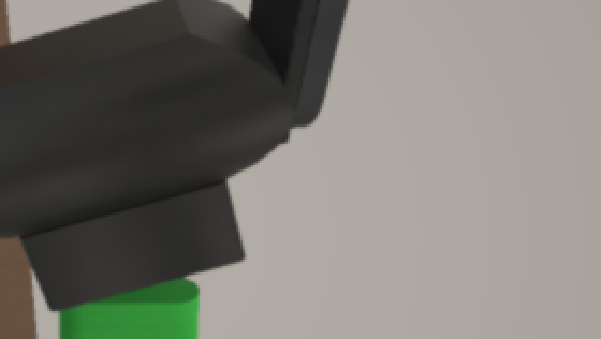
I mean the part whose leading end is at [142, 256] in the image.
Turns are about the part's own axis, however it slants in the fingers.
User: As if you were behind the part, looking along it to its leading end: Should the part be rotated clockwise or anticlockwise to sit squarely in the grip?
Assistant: anticlockwise
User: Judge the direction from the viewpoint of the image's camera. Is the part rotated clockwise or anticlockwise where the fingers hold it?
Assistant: clockwise
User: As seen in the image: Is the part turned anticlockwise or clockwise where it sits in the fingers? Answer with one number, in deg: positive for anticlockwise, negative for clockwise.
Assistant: -12.6
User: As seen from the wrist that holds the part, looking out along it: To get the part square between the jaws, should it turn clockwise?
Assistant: no
